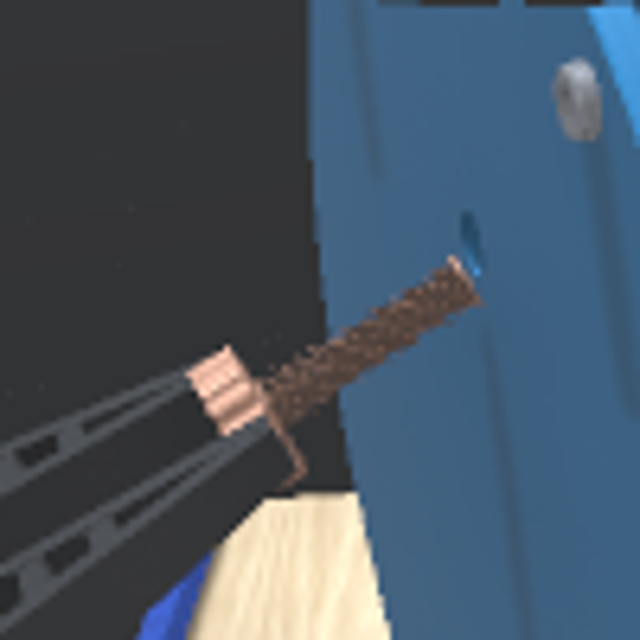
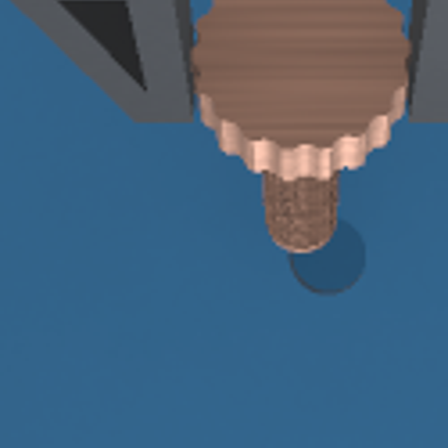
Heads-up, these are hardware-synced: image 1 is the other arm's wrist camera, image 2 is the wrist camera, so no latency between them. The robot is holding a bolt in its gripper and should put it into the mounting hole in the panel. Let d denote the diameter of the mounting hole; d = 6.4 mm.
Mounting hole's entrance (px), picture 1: (471, 242)
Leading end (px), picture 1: (467, 279)
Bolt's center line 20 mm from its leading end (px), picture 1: (294, 392)
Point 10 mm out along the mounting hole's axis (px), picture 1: (373, 260)
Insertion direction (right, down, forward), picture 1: [0.94, -0.16, 0.29]
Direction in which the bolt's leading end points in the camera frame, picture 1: [0.84, -0.54, 0.07]
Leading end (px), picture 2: (301, 220)
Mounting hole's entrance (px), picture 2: (327, 255)
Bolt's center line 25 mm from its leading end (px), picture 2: (301, 69)
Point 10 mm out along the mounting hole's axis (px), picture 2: (320, 263)
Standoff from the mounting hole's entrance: 1.3 mm
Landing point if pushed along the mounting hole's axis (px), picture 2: (302, 219)
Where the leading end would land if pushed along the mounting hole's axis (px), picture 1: (480, 277)
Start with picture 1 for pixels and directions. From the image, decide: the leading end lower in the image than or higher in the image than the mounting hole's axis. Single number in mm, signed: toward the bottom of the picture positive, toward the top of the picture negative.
+3.5
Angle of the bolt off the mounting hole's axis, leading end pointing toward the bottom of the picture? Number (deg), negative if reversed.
-22
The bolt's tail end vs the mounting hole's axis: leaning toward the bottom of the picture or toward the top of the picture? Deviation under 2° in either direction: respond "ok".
Down
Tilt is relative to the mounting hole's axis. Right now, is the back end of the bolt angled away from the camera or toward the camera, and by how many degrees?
Away from the camera, 13 degrees
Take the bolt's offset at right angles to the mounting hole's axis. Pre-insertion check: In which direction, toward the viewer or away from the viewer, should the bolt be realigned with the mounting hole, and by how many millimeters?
Away from the viewer, 0.9 mm
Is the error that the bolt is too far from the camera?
No
